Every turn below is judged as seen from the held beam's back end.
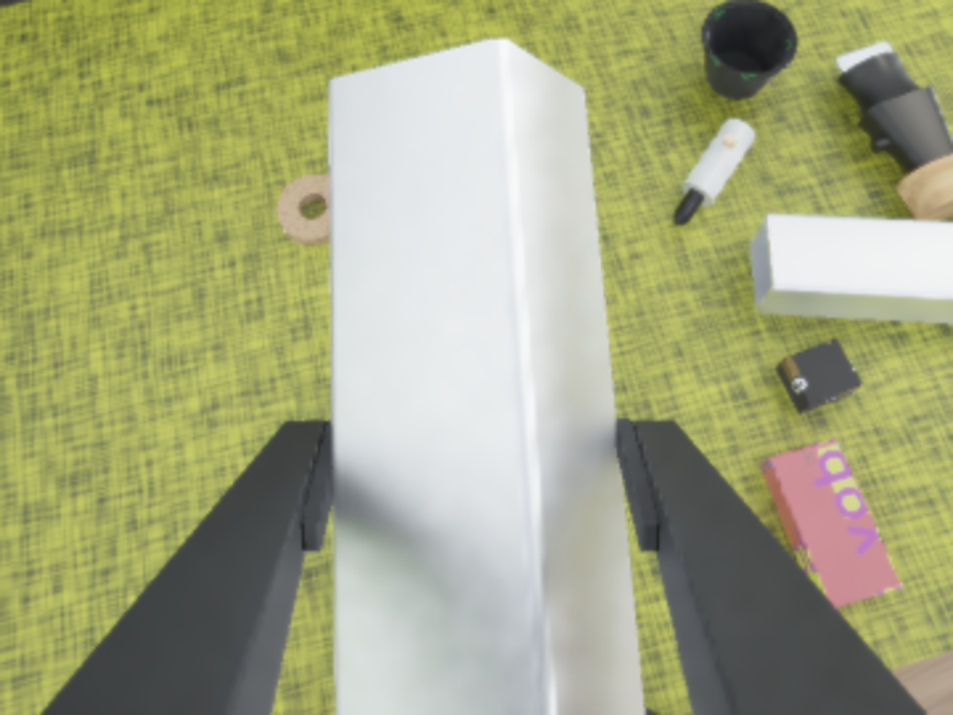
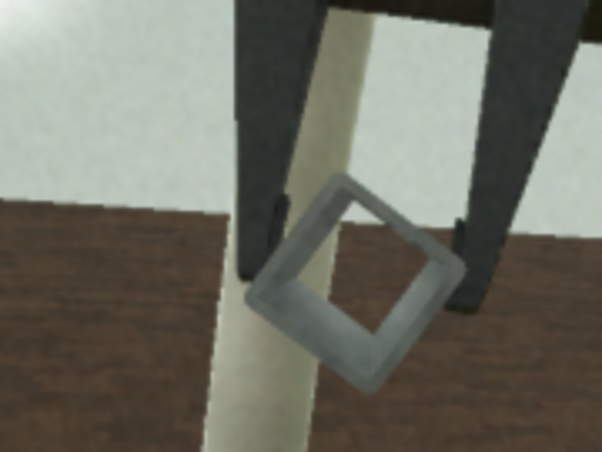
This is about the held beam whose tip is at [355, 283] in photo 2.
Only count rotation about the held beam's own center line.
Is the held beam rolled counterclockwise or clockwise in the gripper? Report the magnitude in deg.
28.8° counterclockwise

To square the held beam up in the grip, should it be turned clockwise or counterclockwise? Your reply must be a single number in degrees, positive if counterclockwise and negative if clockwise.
-28.8
